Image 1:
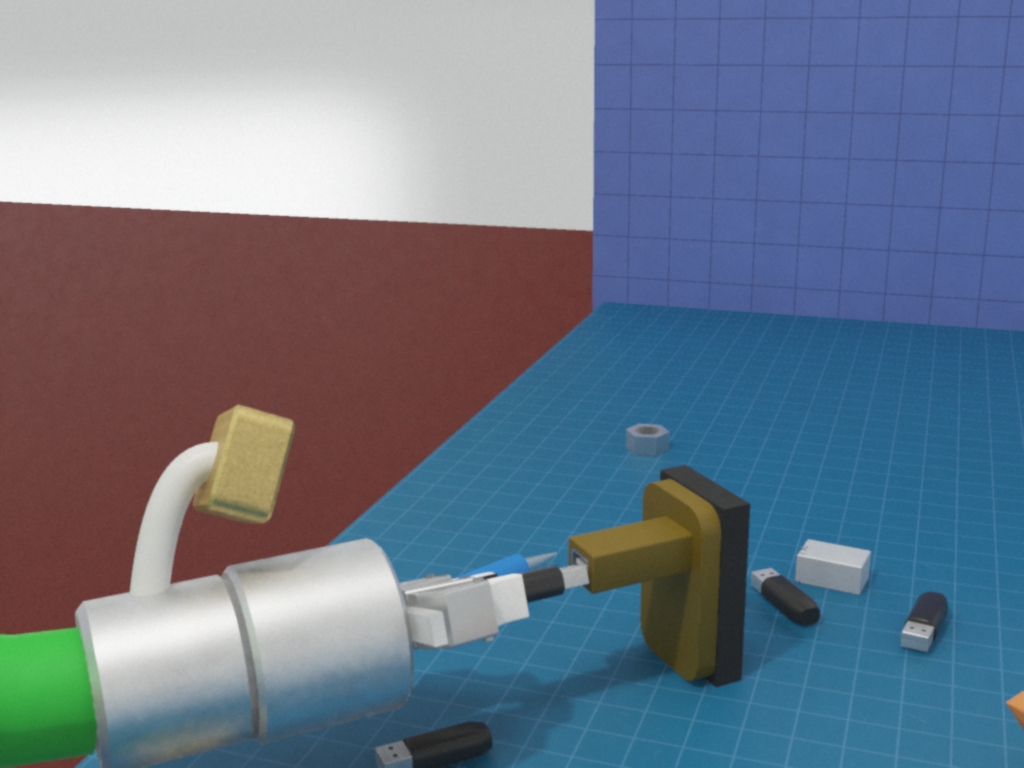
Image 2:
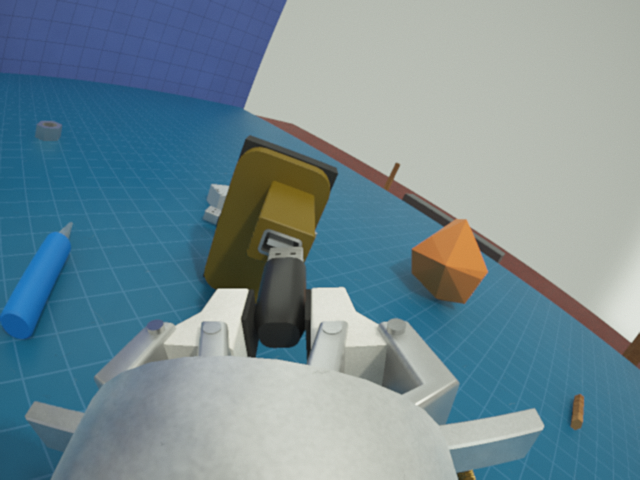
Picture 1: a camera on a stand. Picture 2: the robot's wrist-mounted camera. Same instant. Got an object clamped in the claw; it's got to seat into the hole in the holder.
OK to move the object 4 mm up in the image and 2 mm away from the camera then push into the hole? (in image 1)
Not yet. Turn the object 23 deg clockwise, as seen from its tail end. Then make that move, and push it straight in.
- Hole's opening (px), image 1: (580, 565)
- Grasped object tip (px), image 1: (581, 574)
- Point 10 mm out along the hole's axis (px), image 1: (559, 570)
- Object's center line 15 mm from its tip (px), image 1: (550, 581)
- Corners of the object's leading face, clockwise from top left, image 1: (573, 565), (586, 565), (589, 583), (576, 583)
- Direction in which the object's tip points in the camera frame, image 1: [0.90, -0.15, 0.41]
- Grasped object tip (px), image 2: (286, 256)
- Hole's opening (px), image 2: (279, 246)
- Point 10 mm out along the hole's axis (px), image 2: (277, 258)
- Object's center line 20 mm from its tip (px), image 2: (284, 284)
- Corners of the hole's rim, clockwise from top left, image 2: (267, 231), (299, 242), (292, 261), (260, 250)
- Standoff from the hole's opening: 1 mm
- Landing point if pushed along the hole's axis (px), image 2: (287, 254)
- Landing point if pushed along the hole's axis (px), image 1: (584, 573)

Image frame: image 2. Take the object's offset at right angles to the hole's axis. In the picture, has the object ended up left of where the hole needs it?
No

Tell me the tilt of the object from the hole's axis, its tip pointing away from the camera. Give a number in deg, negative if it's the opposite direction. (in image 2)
0
